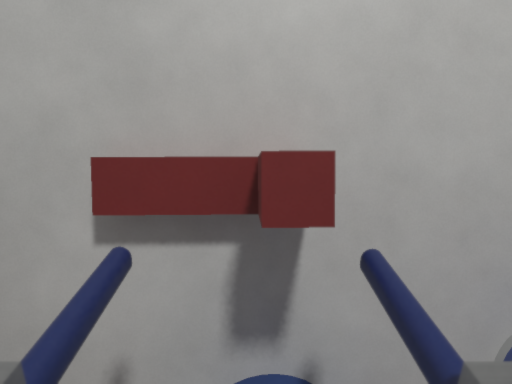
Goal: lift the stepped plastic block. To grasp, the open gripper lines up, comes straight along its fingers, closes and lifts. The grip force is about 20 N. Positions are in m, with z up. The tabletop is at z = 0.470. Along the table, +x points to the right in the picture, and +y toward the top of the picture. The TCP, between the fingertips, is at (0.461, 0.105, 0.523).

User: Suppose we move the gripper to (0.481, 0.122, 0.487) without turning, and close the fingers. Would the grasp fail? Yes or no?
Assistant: No
